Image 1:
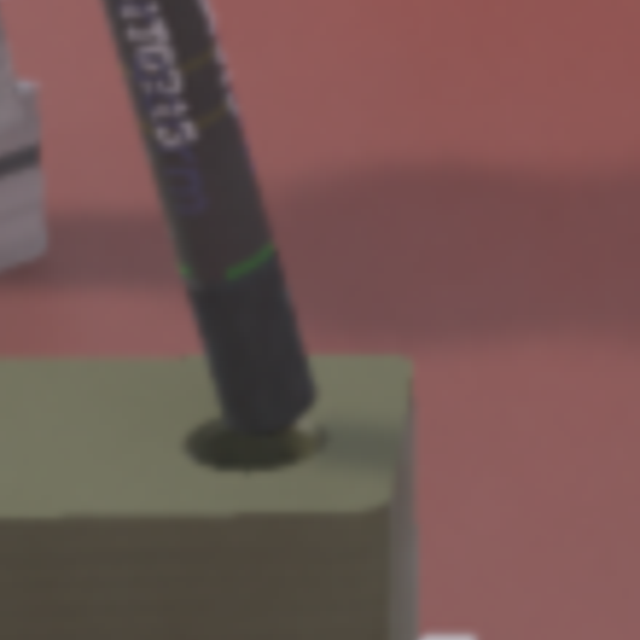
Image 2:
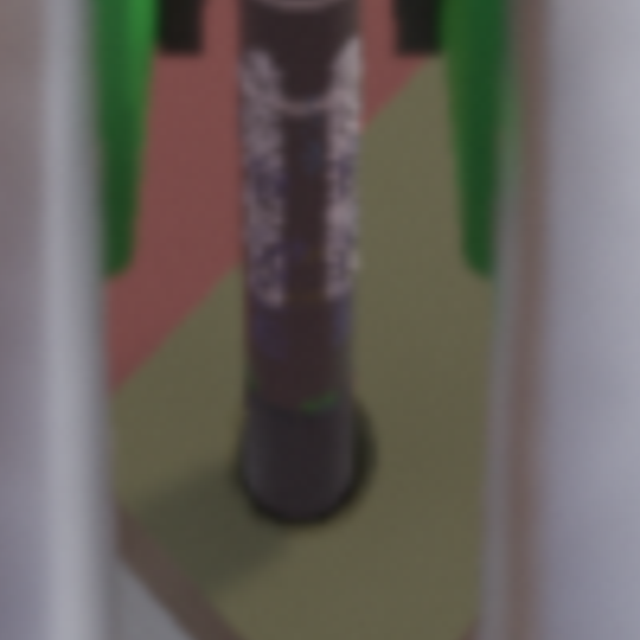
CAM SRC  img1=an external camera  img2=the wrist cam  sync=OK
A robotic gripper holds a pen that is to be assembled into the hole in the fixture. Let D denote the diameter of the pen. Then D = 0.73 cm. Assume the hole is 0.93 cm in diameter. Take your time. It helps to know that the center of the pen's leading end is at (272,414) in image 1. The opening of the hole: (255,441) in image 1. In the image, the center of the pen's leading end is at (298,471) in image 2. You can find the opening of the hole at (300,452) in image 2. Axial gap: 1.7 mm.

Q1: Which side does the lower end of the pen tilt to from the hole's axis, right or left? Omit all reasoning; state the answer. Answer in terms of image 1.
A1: Right
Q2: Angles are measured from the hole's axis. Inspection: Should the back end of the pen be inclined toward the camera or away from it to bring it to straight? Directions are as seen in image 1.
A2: The back end should be inclined 9° away from the camera.
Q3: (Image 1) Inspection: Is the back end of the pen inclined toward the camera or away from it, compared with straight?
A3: The back end is inclined 9° toward the camera.
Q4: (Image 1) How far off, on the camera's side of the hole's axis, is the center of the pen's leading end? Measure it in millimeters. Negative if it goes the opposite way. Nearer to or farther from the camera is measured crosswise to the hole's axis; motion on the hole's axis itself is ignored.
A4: -0.9
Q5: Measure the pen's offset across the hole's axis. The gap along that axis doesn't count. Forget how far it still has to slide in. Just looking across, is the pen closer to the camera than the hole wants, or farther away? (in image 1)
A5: farther away
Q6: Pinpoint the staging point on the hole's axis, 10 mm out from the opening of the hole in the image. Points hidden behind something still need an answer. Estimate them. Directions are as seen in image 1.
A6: (251,319)
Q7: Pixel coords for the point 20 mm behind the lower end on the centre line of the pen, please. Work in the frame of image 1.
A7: (210,196)
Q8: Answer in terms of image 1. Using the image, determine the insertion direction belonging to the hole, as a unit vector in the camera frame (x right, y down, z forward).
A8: [-0.03, 0.96, 0.29]
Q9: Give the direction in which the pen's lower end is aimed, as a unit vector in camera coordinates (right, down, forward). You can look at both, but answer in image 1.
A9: [0.13, 0.87, 0.47]
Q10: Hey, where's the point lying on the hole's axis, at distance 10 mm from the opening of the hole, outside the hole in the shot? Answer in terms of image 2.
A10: (301,416)
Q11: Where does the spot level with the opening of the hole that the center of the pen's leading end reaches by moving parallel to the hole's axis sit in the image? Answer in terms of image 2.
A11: (298,477)
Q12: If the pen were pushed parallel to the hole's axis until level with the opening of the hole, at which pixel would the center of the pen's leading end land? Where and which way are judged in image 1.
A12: (273,435)
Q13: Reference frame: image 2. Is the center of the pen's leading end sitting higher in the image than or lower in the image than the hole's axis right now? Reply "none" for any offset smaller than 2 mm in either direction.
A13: none
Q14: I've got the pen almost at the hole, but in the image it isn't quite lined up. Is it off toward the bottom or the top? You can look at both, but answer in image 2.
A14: bottom
